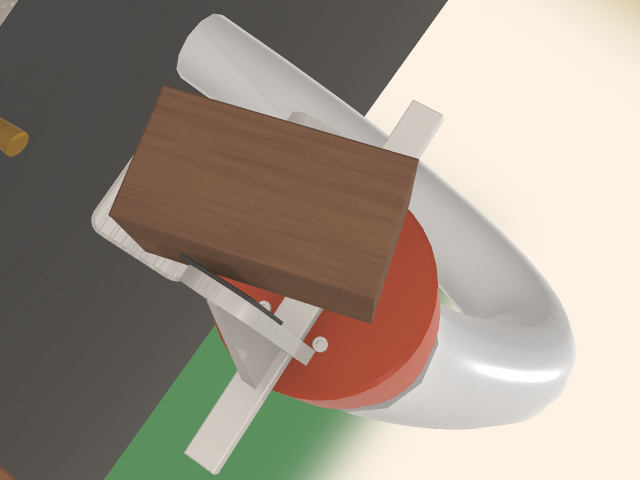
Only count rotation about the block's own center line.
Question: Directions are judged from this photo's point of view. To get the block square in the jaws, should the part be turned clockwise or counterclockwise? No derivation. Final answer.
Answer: clockwise
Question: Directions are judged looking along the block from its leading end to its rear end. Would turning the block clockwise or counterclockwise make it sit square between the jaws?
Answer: clockwise
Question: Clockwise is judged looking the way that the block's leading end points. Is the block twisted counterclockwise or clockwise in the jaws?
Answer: clockwise
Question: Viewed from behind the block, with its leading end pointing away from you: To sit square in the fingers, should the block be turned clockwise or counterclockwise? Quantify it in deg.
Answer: 14.5° counterclockwise
